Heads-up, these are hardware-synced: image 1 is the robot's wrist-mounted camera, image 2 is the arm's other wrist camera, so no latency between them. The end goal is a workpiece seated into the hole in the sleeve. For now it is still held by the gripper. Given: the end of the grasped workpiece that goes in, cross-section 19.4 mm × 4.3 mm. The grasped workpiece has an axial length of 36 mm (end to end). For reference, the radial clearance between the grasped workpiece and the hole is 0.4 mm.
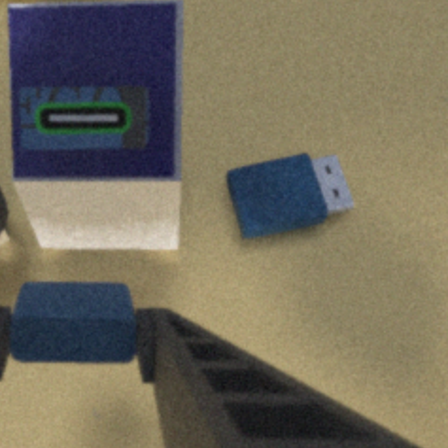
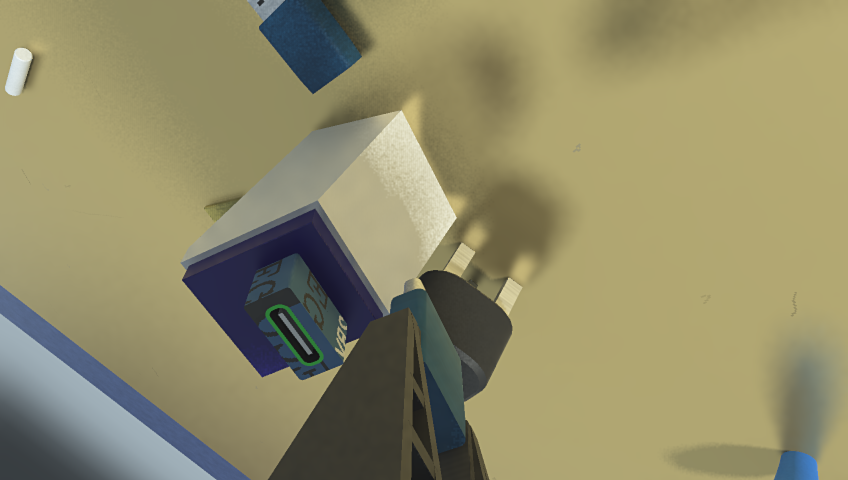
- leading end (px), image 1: (75, 290)
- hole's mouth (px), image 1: (82, 118)
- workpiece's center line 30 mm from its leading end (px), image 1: (73, 331)
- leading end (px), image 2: (426, 311)
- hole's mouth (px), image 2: (295, 336)
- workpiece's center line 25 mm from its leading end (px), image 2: (426, 374)
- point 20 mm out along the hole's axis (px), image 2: (284, 389)
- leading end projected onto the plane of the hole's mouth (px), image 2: (424, 285)
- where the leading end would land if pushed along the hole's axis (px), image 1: (81, 279)
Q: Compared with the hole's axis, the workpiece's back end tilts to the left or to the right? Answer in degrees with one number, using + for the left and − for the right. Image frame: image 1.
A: -7
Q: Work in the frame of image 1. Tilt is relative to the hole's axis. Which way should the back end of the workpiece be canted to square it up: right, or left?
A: It should be canted left.
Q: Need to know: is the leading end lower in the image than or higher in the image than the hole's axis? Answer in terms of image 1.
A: lower
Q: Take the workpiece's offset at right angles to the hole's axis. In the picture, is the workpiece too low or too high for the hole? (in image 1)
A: It's too low in the picture.
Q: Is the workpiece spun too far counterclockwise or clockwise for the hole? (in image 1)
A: Clockwise
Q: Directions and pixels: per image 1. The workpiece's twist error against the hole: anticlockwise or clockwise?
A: The twist error is clockwise.
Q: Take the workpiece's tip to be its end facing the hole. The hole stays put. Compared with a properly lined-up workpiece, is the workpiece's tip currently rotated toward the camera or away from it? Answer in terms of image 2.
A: The tip is rotated 6° away from the camera.
